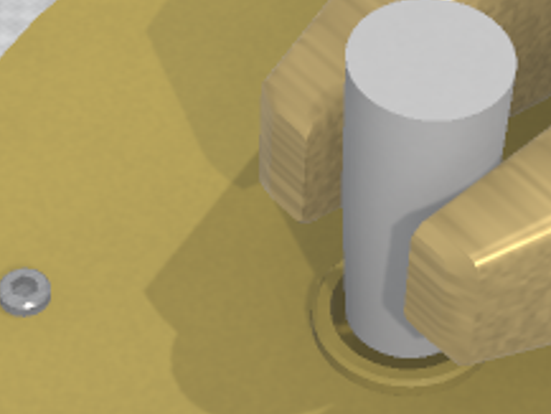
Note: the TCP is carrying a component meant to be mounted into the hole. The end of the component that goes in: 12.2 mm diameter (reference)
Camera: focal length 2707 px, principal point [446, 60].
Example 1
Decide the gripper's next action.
It's lined up and straight, so push it straight in.
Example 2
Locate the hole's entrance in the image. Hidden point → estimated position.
[405, 309]
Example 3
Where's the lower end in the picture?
[406, 309]
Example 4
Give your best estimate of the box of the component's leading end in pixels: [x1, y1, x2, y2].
[345, 261, 467, 357]
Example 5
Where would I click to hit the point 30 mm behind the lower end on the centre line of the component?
[431, 58]
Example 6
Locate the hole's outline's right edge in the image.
[480, 316]
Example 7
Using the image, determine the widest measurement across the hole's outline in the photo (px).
151 px
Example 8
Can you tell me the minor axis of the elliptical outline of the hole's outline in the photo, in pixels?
117 px
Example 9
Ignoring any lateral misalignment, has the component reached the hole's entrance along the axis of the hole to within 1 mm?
yes
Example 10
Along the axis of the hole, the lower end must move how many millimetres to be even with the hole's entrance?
0.2 mm
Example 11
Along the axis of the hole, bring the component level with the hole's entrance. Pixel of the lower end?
[406, 310]
